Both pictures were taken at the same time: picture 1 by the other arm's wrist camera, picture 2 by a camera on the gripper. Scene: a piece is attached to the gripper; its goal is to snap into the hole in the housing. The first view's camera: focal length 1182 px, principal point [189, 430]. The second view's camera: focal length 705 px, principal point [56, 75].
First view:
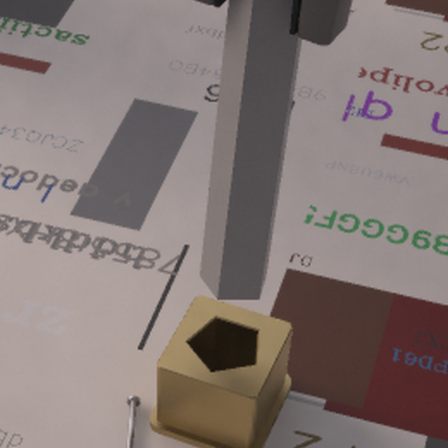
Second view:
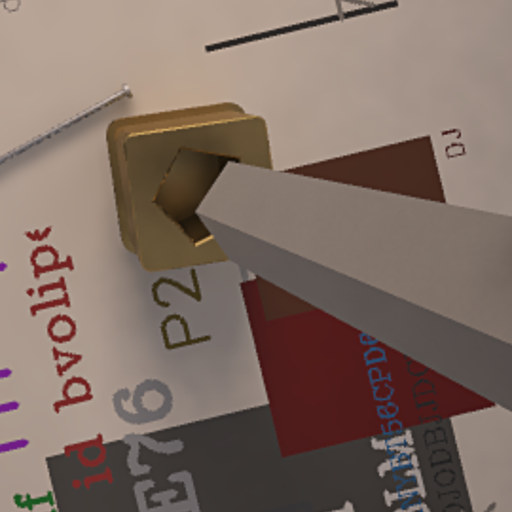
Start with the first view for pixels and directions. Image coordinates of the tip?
[234, 282]
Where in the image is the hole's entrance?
[226, 344]
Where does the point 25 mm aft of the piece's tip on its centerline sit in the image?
[244, 202]
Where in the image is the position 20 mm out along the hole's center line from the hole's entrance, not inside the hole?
[230, 293]
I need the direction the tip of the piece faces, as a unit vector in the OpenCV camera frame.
[-0.08, 0.74, 0.67]
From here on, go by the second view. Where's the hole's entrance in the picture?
[204, 194]
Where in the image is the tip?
[244, 210]
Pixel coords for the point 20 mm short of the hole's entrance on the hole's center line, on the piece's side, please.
[226, 211]
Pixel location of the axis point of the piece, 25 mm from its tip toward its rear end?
[314, 234]
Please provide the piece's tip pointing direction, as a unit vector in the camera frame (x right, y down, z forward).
[-0.16, 0.04, 0.99]
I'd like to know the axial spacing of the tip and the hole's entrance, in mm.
21
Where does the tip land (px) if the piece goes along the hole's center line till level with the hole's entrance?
[218, 192]
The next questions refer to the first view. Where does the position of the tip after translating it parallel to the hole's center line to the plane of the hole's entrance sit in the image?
[230, 336]
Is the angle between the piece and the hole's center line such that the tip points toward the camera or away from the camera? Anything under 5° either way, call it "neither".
Toward
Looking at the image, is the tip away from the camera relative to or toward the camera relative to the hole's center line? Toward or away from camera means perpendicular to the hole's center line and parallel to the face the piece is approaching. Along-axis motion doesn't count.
Away
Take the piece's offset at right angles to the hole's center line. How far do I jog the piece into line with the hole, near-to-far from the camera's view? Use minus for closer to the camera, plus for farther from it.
-3 mm
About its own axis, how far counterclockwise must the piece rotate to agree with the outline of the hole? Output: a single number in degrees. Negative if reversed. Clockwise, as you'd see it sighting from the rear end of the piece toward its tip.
8
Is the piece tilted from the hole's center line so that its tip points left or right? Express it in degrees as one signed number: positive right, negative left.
-2
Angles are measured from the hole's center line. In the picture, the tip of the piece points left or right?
left
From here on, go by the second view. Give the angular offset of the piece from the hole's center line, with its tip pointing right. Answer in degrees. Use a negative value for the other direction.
-9
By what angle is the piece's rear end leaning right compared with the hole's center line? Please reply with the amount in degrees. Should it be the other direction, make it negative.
9
